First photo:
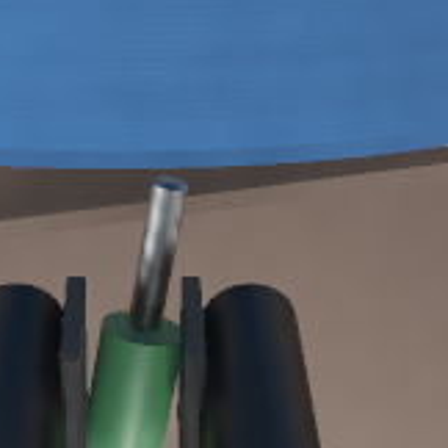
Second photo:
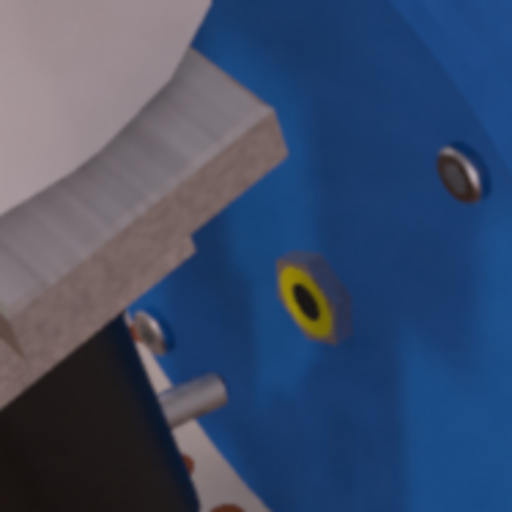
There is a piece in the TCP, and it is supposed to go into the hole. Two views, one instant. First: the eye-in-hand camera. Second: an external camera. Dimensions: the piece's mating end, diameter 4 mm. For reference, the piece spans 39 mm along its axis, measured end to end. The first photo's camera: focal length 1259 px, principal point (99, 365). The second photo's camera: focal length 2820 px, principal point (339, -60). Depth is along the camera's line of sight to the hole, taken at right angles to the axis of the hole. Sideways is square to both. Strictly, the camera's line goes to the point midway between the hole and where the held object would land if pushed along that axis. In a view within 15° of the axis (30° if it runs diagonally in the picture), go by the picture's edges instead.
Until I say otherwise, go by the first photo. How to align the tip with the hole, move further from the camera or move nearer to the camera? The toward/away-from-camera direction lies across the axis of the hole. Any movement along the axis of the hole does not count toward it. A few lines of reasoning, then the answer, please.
The first photo: tip at (171, 180), hole at (162, 73)
The second photo: tip at (222, 384), hole at (306, 301)
Let g be the gap along the axis, d the offset away from the first photo's camera, and s the offset to the right in the first photo
s ≈ 1.0 mm
In the first photo it looks 11.5 mm out along the axis: 0.98 g - 0.18 d = 11.5
In the second photo it looks 2.8 mm across the axis (down is positive): 0.65 d + 0.76 s = 2.8
Solving: g = 12.3 mm, d = 3.1 mm
Answer: Nearer
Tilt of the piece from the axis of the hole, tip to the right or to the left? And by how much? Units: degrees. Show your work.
Tip at (171, 180)
30 mm back along its center line: (126, 418)
If it were straight, that would be at (167, 424)
The difference has a component of 40.8 px to the left
At about 8.33 px/mm, that's 40.8 / 8.33 = 4.9 mm
Its back end leans asin(4.9 / 30) = 9° that way, so its tip points to the right
Answer: 9 degrees right
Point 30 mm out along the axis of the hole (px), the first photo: (159, 339)
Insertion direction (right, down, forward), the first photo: [-0.01, -0.92, -0.39]
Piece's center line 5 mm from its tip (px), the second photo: (179, 404)
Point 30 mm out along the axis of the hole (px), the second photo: (72, 444)
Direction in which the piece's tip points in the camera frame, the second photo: [0.85, -0.35, 0.39]
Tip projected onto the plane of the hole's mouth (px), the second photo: (314, 328)
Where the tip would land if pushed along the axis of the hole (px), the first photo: (172, 68)
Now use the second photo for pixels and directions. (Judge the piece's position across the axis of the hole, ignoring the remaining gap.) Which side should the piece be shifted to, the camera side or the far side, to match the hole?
The camera side, 1.6 mm.
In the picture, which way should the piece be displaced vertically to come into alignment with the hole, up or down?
Up
